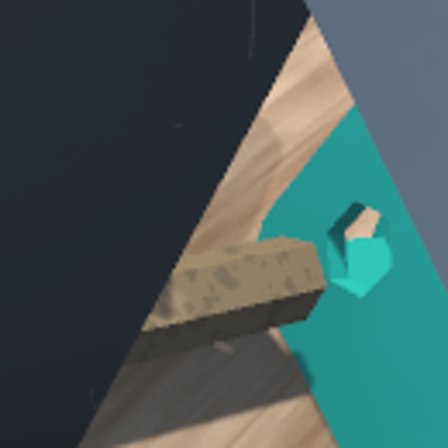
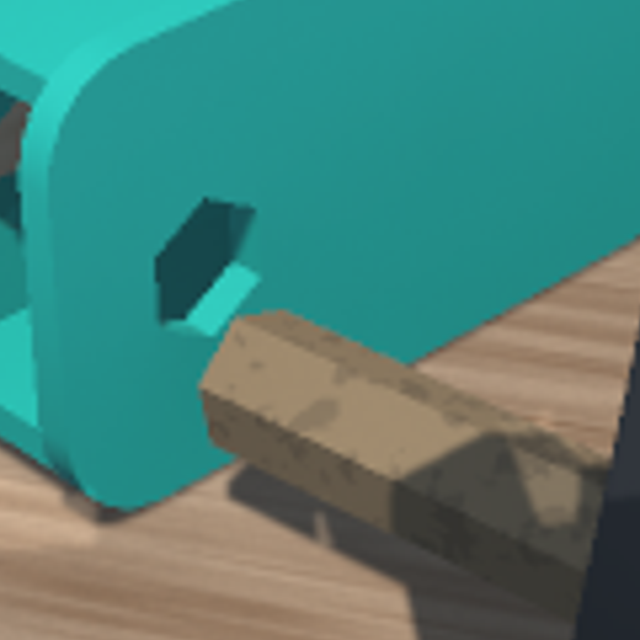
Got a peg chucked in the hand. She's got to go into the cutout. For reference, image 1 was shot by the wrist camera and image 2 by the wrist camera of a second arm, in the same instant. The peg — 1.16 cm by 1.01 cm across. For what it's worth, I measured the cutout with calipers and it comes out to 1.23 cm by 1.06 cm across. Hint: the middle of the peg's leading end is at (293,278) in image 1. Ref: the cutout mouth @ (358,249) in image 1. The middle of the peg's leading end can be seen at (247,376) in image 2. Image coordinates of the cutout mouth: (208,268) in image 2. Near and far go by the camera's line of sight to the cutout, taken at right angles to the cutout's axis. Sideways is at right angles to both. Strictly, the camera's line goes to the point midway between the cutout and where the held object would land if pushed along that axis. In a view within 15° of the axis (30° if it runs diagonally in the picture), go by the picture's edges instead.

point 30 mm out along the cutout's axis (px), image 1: (173,262)
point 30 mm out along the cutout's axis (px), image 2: (483,418)
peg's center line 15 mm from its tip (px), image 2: (397,447)
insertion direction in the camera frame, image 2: [-0.65, -0.19, 0.74]
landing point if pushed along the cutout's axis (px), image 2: (202,350)
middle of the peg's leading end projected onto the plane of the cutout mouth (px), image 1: (323,275)
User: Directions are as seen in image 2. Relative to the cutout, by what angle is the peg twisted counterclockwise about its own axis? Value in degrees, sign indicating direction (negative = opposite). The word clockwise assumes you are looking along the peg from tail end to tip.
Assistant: 10
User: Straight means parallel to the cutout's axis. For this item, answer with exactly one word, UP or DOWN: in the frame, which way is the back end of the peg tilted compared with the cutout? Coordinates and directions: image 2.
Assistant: UP
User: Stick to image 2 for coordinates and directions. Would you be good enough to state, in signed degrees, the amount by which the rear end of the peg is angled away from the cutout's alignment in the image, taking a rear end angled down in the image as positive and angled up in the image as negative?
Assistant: -4°
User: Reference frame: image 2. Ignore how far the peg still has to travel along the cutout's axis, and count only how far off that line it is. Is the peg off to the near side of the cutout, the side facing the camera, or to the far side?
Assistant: far
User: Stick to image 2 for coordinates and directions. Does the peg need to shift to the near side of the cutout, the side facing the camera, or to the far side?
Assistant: near
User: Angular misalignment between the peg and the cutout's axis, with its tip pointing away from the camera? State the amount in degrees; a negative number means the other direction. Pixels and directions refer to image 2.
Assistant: -5
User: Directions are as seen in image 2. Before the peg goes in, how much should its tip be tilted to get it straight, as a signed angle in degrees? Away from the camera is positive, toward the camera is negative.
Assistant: +5°
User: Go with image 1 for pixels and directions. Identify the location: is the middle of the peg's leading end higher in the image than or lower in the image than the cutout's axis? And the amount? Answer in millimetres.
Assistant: 3 mm lower
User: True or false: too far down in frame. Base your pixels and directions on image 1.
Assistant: True
